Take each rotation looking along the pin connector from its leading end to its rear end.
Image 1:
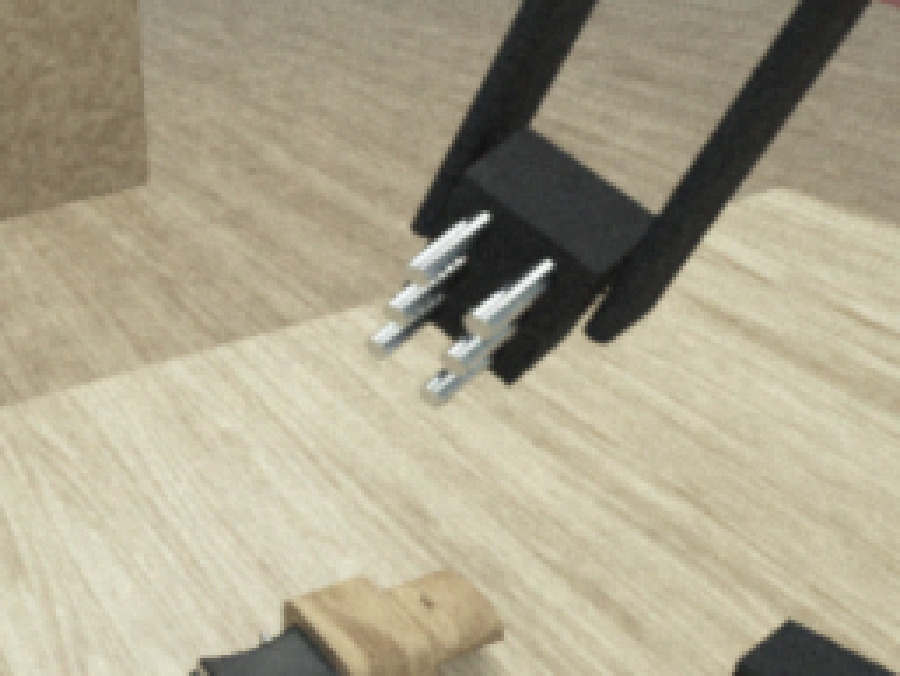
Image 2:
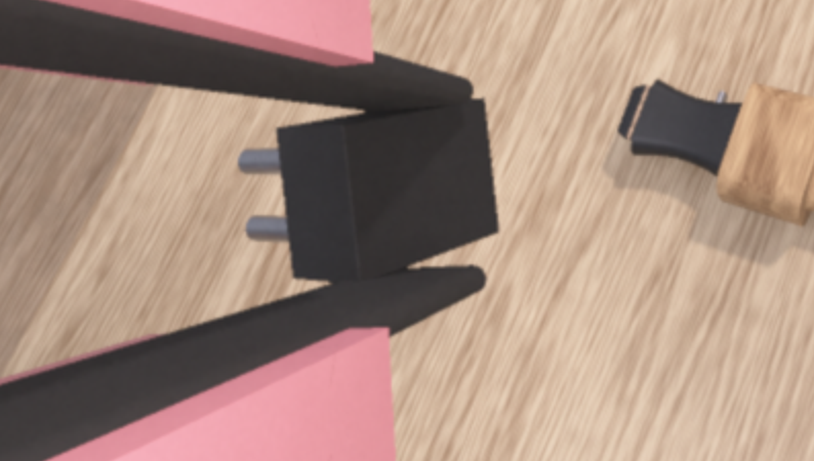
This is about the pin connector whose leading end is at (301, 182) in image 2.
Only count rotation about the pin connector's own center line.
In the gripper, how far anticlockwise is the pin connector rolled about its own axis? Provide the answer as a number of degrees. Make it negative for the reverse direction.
-7.6

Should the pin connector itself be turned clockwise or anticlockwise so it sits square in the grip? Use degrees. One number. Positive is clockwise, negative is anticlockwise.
-7.6
